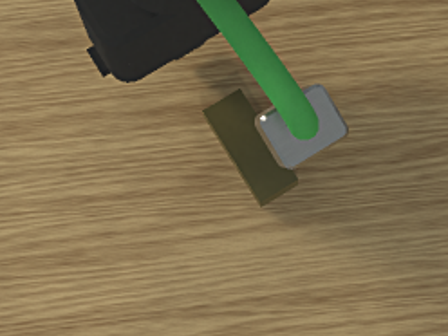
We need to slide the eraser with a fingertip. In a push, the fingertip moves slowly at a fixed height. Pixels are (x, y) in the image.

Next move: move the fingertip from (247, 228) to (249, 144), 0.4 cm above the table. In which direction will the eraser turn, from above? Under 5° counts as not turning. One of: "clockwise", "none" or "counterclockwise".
counterclockwise
